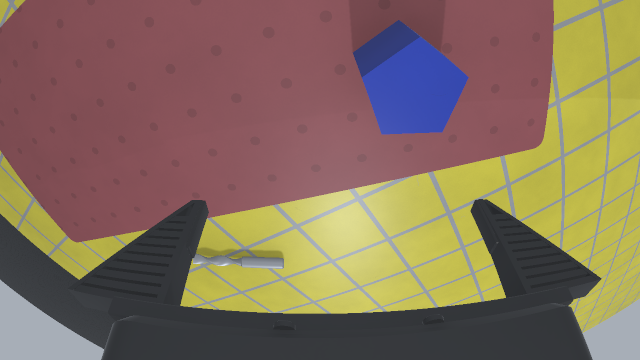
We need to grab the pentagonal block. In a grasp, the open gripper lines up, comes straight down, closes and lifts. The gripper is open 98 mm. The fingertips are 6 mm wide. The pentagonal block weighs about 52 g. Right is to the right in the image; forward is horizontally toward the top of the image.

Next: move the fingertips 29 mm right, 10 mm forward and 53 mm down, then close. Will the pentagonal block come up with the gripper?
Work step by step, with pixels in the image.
Open fingertips: [295, 111] and [487, 118]
Their height above the table: 29 mm
Way in: clear.
The fingers overlap it by 8 mm from their tips.
Width at the pads: 34 mm
Once gripped, the pads press on it about 20° from head-on.
Weight: about 52 g
Center of mass: [406, 77], 14 mm horizontally from the middle of where it's gripped
The pads can hold that.
Answer: Yes

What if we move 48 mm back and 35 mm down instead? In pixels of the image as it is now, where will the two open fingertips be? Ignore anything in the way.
[243, 225] and [424, 224]

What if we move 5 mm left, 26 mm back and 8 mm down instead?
[216, 236] and [438, 235]
